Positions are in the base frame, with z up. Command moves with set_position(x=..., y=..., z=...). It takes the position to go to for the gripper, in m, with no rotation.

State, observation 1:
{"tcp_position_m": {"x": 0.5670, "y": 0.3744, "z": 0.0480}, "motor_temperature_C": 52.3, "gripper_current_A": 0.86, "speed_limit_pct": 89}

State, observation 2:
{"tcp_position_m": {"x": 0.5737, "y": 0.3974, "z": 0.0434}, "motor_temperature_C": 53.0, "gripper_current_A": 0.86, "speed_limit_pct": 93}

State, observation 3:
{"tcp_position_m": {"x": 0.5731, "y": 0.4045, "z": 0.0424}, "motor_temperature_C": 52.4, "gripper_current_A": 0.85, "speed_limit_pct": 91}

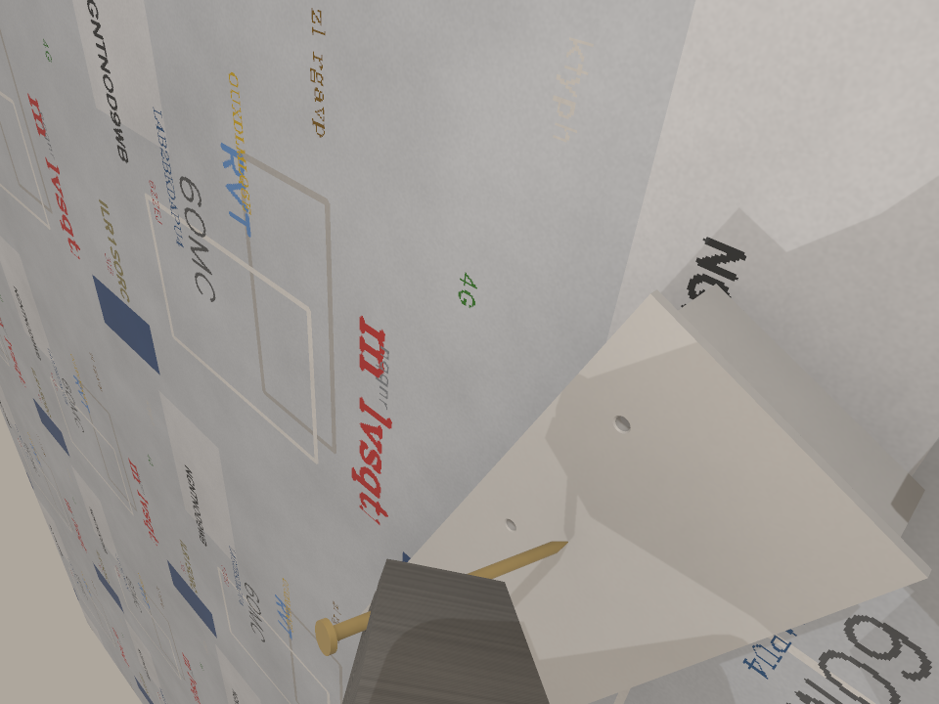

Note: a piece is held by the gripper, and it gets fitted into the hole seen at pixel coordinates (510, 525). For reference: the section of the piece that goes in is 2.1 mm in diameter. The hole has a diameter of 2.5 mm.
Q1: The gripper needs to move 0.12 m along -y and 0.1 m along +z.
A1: set_position(x=0.5731, y=0.2845, z=0.1424)

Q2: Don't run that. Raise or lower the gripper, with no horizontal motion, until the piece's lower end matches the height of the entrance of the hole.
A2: set_position(x=0.5731, y=0.4045, z=0.0422)
